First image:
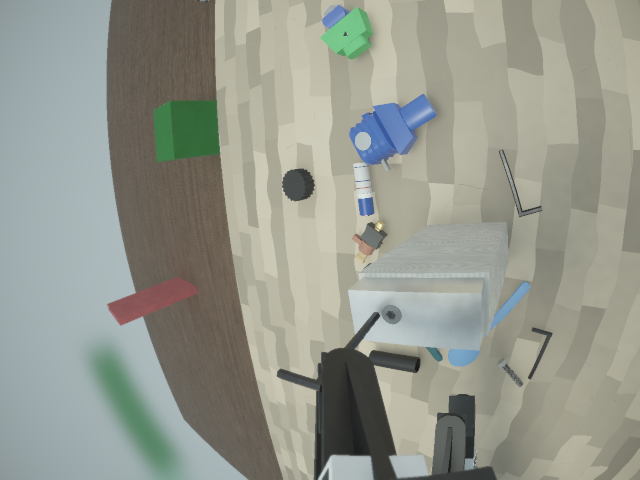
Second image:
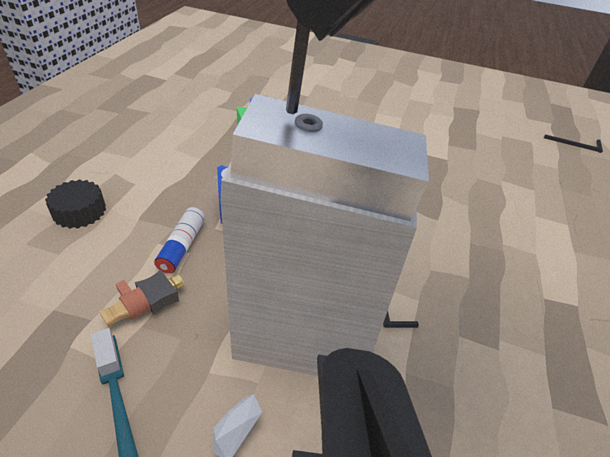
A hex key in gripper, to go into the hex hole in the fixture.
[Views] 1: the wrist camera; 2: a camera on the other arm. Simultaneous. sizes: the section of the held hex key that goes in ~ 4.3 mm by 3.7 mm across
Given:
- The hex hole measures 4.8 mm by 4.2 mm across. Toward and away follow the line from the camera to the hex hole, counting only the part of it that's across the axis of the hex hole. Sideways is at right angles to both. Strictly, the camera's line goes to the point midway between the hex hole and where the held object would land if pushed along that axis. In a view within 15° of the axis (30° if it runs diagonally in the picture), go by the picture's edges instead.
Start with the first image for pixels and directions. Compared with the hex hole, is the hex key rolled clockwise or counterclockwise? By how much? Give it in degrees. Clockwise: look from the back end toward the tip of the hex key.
2° clockwise
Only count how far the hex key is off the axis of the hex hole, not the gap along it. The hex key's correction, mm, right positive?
5.5 mm
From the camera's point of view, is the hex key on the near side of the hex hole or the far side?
The far side.
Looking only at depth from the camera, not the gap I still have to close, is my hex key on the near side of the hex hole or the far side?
It's on the far side.
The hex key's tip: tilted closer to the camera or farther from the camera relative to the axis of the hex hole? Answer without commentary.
Closer
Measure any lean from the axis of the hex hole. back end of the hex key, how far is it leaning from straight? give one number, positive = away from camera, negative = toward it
+3°
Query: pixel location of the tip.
(376, 315)
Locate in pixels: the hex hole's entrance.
(390, 315)
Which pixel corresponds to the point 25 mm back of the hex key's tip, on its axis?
(353, 344)
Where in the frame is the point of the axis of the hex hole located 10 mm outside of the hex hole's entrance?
(383, 325)
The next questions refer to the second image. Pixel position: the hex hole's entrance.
(309, 120)
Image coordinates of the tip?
(291, 111)
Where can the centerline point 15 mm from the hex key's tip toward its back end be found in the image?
(297, 72)
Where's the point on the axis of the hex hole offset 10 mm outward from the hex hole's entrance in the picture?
(314, 94)
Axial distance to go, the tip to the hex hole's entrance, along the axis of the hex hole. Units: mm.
1.5 mm
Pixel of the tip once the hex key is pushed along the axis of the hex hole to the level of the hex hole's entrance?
(290, 115)
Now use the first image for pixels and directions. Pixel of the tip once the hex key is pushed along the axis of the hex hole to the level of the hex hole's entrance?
(377, 313)
